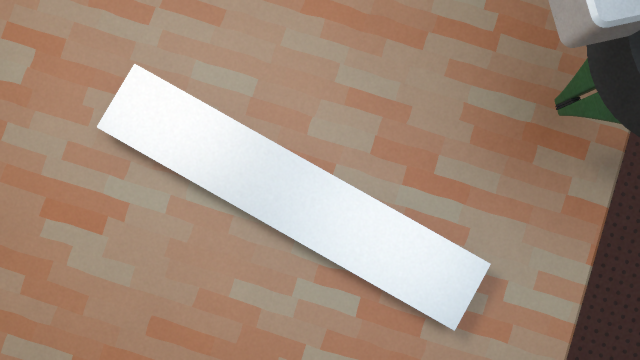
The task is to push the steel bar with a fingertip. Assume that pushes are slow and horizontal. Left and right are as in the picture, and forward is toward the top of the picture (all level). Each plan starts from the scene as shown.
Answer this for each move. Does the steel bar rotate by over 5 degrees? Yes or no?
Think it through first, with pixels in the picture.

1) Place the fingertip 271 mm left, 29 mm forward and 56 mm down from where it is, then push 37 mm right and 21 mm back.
Center of mass: [292, 196]
Path: [83, 77] to [143, 111]
The line of the push goes through the center of mass.
That leaves almost no lever to turn it.
Answer: No

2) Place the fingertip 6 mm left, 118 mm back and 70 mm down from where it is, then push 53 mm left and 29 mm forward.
Center of mass: [292, 196]
Path: [519, 321] to [431, 272]
The line of the push goes through the center of mass.
That leaves almost no lever to turn it.
Answer: No
